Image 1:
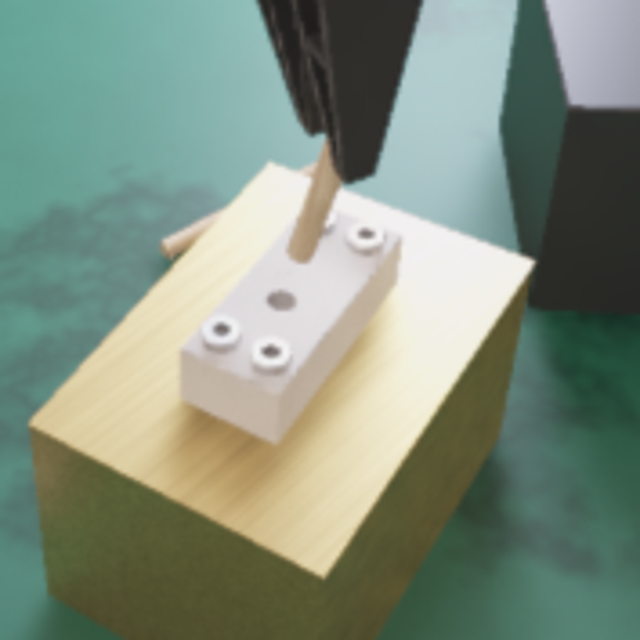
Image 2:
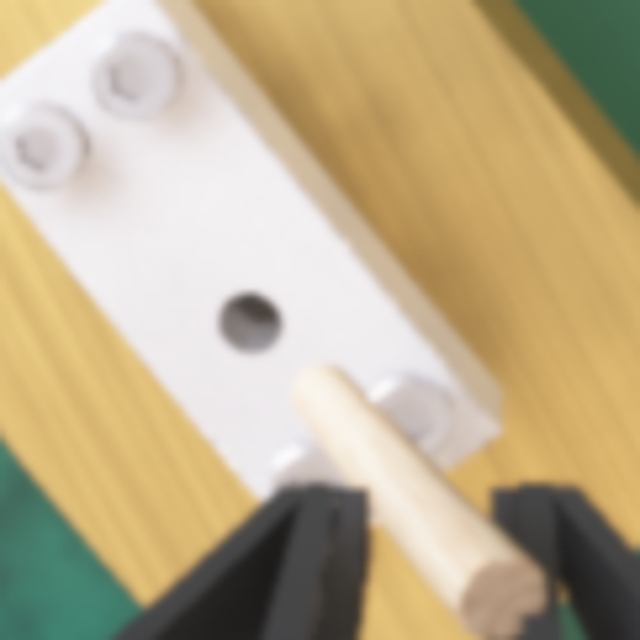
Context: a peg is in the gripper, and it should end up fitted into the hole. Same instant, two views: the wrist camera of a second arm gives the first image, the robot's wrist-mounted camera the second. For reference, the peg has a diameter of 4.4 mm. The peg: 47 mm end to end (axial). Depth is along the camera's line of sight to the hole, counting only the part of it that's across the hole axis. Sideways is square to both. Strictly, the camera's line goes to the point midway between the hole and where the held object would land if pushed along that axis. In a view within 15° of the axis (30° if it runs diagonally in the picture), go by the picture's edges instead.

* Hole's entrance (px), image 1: (281, 300)
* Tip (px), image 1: (299, 253)
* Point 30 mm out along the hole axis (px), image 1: (288, 158)
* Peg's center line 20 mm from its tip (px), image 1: (329, 173)
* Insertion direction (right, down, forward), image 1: [0.05, 0.79, 0.62]
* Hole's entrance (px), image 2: (250, 323)
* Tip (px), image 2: (323, 394)
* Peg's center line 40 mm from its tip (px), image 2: (465, 558)
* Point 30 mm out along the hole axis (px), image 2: (191, 443)
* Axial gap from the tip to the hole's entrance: 17 mm
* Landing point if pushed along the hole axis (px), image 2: (342, 332)
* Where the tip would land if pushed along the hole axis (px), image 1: (295, 329)
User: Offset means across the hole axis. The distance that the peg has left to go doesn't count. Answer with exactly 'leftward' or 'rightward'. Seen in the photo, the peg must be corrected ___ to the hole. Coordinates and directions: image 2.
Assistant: leftward
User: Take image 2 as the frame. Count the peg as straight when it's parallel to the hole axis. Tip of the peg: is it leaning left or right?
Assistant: Left.
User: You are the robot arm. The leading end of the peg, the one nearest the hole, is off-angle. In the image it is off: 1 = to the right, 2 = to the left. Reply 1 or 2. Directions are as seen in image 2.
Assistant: 2
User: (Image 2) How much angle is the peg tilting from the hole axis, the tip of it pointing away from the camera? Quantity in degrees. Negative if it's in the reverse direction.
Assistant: 9
